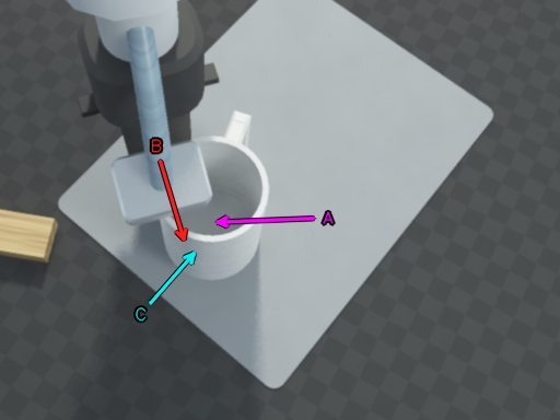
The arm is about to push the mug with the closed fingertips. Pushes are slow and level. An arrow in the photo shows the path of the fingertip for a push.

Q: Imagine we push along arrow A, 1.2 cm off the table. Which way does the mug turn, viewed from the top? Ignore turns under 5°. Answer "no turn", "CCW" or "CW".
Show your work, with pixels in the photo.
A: The push goes from (313, 218) to (218, 222).
In the photo, it goes mostly left.
The center of mass is at (214, 207). Projected to the push's height, it's at (214, 220).
The push's line passes through the center of mass.
Pushing left, through the center of mass, slides it with almost no turn.
Answer: no turn
